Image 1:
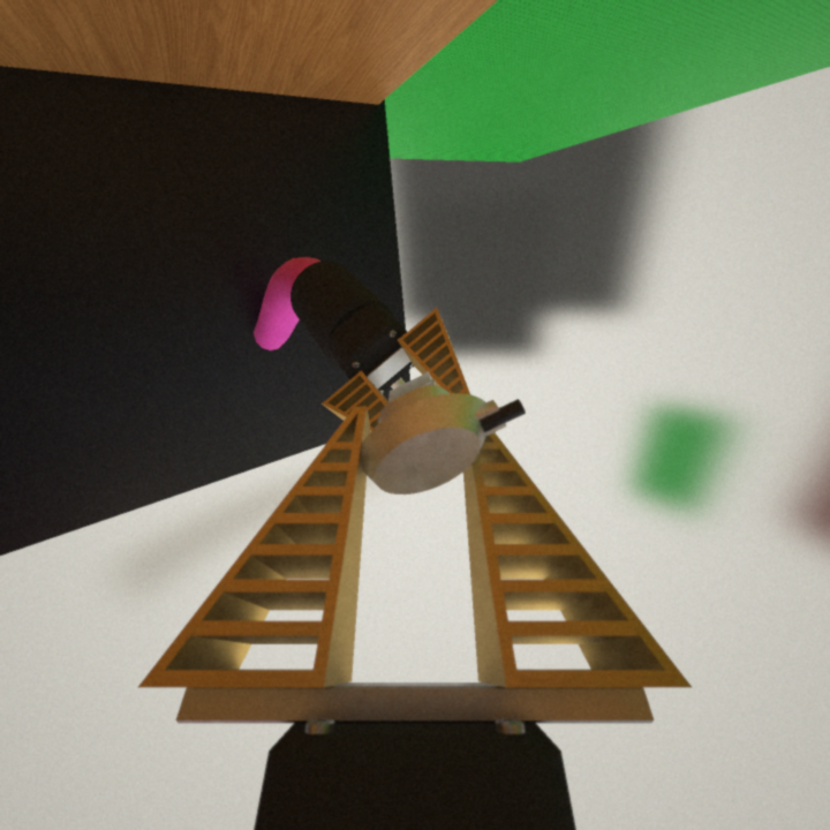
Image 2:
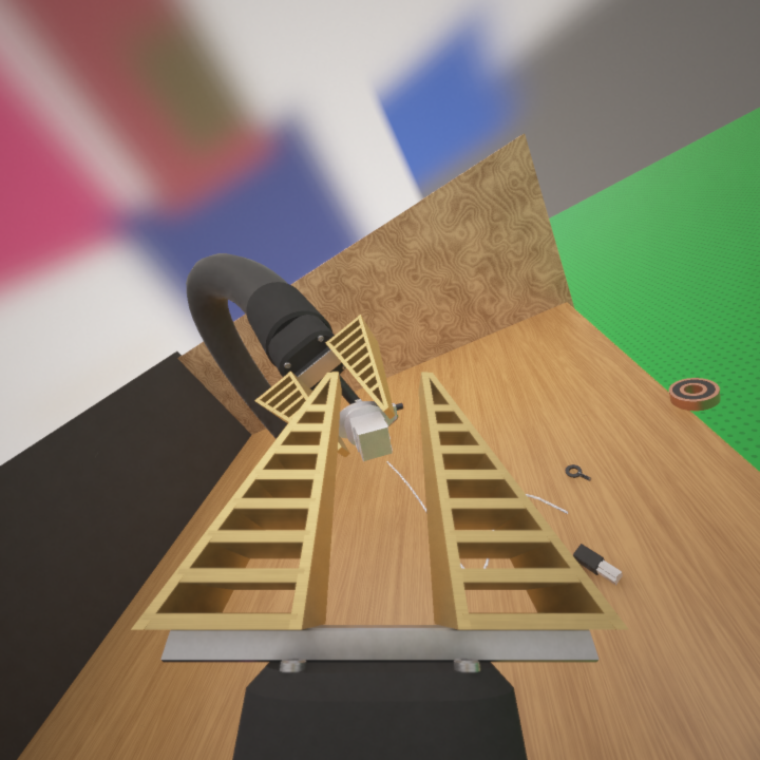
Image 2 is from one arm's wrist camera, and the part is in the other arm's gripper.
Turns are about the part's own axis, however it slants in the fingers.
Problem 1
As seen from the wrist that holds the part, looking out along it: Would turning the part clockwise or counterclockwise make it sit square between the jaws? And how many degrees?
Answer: clockwise, 27°

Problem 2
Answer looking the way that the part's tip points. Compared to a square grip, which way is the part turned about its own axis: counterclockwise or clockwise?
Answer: counterclockwise

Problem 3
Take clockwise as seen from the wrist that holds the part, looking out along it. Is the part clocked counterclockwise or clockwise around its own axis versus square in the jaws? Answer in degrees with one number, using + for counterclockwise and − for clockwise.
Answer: 27

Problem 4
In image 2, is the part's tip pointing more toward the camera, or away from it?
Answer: toward
